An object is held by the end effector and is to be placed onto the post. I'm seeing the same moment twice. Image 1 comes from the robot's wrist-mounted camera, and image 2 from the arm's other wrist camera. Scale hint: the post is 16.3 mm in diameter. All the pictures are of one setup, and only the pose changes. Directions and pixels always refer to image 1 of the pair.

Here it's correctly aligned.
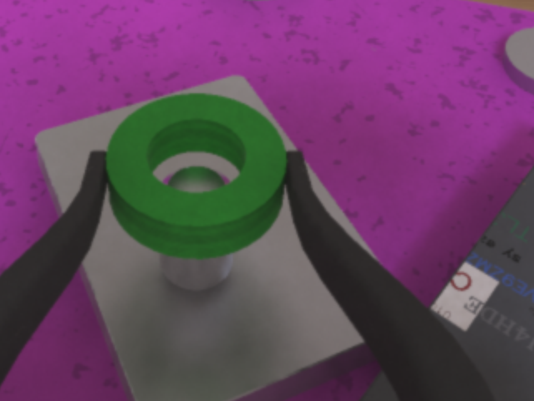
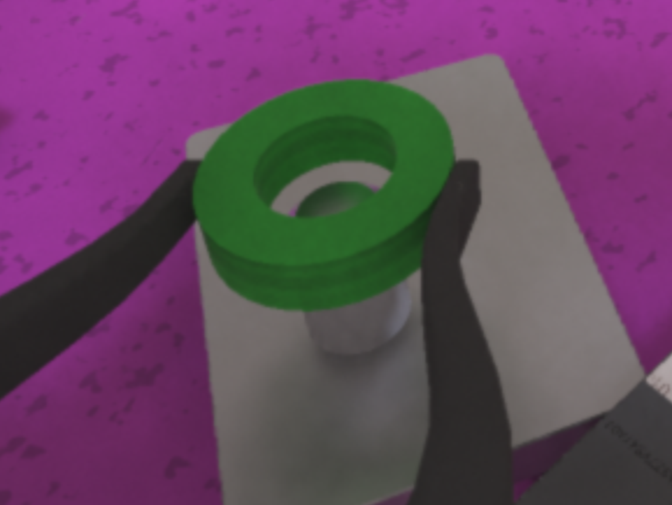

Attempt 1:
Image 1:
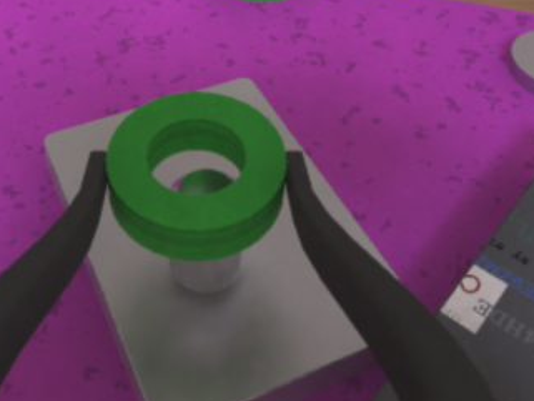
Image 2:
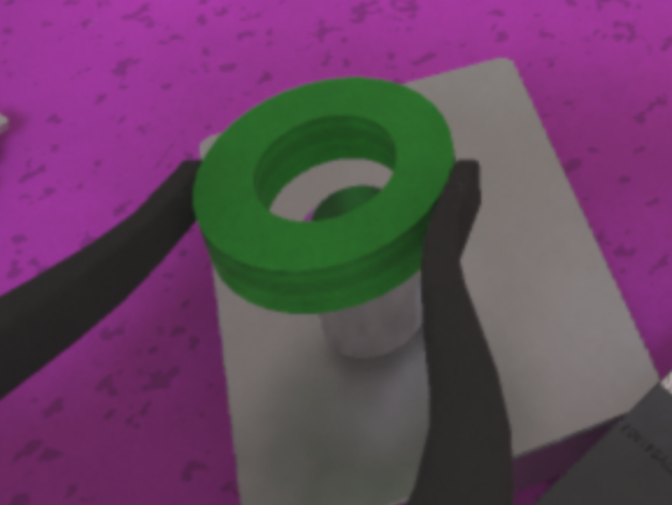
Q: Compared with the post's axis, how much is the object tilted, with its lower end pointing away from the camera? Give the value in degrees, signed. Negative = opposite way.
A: 2
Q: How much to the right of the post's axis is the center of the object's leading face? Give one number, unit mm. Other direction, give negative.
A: -2.2
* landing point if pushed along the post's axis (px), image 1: (196, 191)
